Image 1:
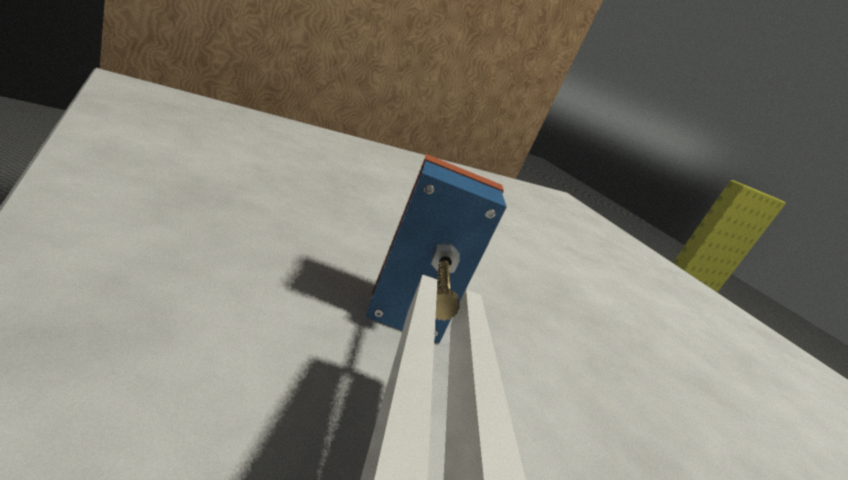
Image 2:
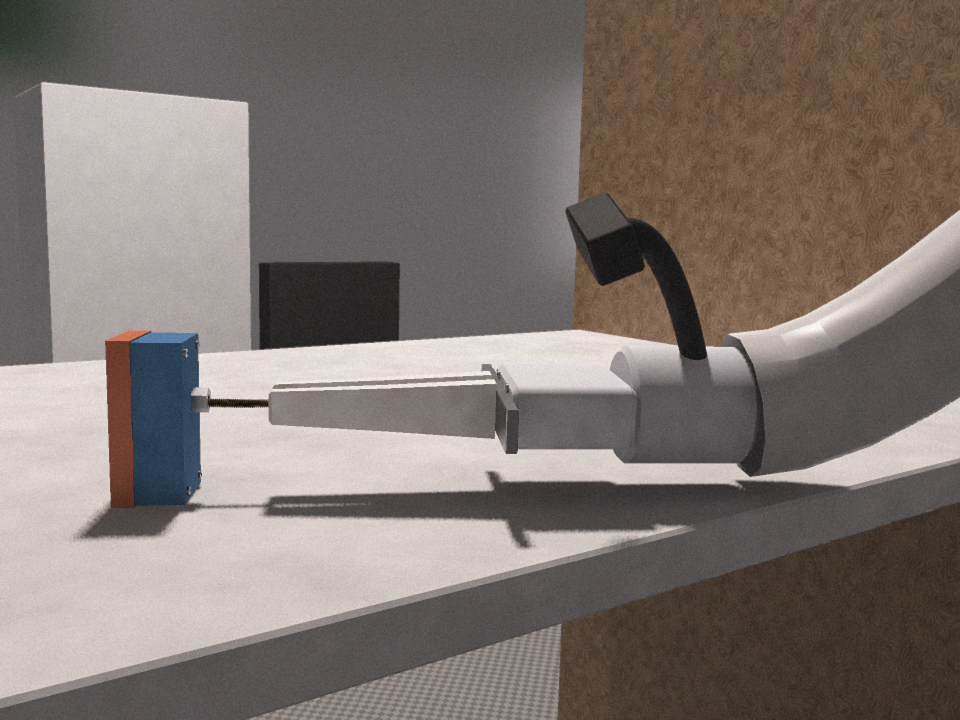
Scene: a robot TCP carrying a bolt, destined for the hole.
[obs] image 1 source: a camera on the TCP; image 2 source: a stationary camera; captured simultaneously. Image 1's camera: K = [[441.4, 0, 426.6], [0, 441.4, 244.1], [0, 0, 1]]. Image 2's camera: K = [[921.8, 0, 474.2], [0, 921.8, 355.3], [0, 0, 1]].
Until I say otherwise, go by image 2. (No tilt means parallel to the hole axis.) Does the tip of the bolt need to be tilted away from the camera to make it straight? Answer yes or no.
yes

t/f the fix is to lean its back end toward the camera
true

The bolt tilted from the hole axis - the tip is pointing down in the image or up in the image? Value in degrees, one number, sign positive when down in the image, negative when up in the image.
0
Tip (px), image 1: (443,265)
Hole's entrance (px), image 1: (445,262)
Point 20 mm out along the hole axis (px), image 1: (444,283)
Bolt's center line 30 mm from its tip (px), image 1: (443,300)
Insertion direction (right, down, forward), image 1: [0.06, -0.39, 0.92]
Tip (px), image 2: (209,402)
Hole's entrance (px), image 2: (208,399)
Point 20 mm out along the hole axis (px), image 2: (248,400)
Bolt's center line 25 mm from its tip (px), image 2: (259,403)
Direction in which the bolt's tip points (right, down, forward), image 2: [-0.99, -0.02, -0.13]
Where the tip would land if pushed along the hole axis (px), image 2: (208,402)
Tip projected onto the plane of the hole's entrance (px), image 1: (443,264)

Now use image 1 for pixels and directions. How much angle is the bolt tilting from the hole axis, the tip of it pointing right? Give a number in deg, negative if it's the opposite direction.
-1
